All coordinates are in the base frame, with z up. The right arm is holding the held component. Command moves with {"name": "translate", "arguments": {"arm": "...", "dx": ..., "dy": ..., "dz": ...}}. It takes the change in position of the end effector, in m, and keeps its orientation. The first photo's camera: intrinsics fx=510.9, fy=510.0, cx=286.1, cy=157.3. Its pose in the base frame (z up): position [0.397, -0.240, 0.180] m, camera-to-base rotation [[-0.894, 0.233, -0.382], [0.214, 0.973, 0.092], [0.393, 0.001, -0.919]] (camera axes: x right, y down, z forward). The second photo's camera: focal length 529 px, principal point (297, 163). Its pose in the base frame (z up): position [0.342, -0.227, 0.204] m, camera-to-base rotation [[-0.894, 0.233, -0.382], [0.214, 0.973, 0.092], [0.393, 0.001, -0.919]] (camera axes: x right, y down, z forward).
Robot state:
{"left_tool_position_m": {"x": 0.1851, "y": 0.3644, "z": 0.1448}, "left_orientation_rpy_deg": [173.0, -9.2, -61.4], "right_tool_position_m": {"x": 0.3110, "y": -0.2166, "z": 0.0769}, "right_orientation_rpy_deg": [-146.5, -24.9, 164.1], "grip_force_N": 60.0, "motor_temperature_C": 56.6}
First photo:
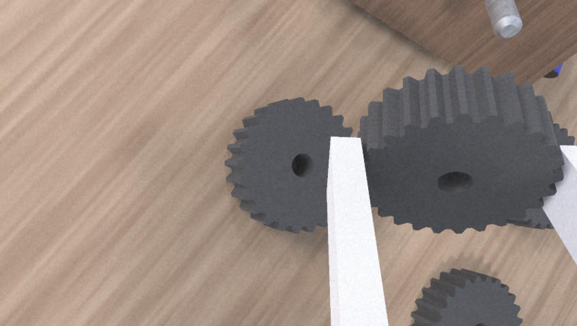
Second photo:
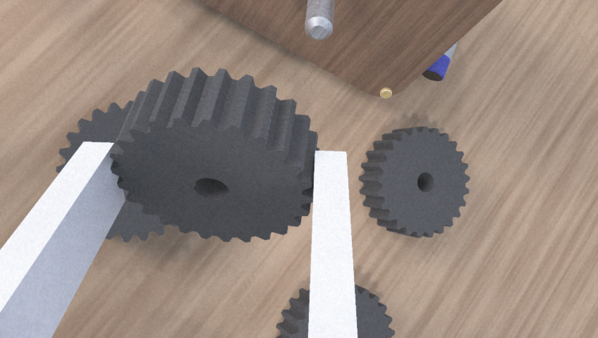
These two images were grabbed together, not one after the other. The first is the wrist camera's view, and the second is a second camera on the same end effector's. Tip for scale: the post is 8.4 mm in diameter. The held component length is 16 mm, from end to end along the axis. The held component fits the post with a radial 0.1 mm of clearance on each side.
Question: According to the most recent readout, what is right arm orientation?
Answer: [-146.5, -24.9, 164.1]
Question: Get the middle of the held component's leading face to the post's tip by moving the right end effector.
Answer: {"name": "translate", "arguments": {"arm": "right", "dx": -0.0377, "dy": -0.0248, "dz": -0.0095}}
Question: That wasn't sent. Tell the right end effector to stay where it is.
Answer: {"name": "translate", "arguments": {"arm": "right", "dx": 0.0000, "dy": 0.0000, "dz": 0.0000}}
